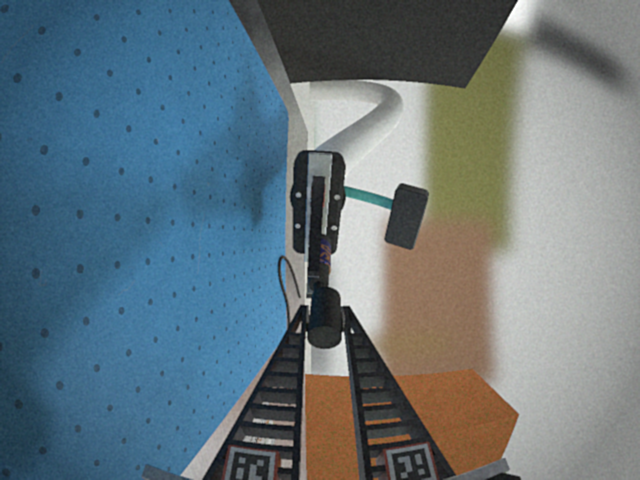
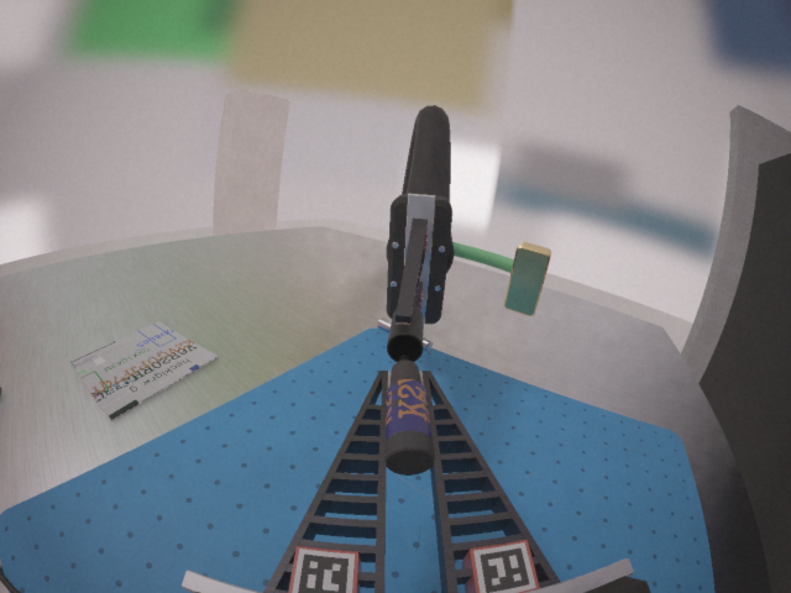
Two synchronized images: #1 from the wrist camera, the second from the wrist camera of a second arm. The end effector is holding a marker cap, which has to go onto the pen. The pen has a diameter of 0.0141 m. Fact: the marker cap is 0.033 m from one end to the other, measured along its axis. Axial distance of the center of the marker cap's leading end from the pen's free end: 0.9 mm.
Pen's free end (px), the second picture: (404, 358)
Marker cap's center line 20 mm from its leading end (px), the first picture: (325, 321)
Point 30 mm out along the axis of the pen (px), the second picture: (402, 327)
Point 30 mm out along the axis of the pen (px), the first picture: (317, 336)
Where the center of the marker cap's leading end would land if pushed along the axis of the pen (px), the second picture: (404, 350)
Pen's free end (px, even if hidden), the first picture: (318, 296)
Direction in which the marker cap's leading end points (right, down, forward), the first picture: [0.04, -0.45, 0.89]
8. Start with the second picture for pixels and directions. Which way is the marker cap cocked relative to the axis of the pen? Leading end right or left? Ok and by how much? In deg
5.0° left
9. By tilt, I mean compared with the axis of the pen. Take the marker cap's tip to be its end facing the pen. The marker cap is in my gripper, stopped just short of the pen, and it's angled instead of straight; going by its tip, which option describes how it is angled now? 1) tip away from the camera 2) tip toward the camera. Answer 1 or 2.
2
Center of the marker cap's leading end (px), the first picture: (326, 297)
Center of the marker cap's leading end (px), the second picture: (404, 349)
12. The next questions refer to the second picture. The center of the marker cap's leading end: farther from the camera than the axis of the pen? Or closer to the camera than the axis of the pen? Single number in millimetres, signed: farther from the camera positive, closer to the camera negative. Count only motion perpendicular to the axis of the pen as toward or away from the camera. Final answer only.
-4.6
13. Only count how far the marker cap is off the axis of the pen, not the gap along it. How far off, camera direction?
4.6 mm too close to the camera.
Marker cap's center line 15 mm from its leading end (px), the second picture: (406, 333)
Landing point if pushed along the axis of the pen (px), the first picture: (326, 296)
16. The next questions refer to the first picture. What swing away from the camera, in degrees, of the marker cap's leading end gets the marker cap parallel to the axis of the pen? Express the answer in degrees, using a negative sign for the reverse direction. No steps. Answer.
-5.3
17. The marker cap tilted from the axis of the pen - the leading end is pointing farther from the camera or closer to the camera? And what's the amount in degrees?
5.3° farther
